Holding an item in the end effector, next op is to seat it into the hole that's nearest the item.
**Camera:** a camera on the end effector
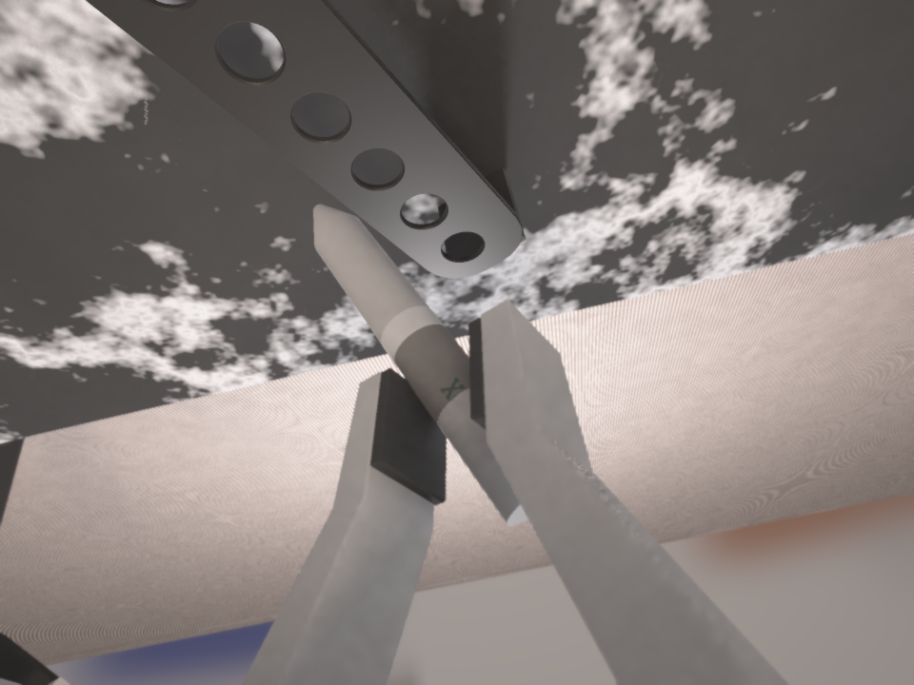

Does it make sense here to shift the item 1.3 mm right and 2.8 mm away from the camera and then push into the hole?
Not yet. That move goes the wrong way. Swing the item's back end 23° left and 7° away from the camera, pivoting on its tip. Move the item 1.3 mm right and 2.8 mm toward the camera. Then push it straight in.
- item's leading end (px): [319, 209]
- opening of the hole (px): [321, 118]
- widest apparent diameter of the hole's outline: 58 px
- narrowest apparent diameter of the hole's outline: 48 px
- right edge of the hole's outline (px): [349, 120]
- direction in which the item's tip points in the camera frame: [-0.54, -0.68, 0.50]
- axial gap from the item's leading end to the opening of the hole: 29.2 mm
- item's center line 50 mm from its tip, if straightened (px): [325, 405]
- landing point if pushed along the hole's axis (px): [316, 128]
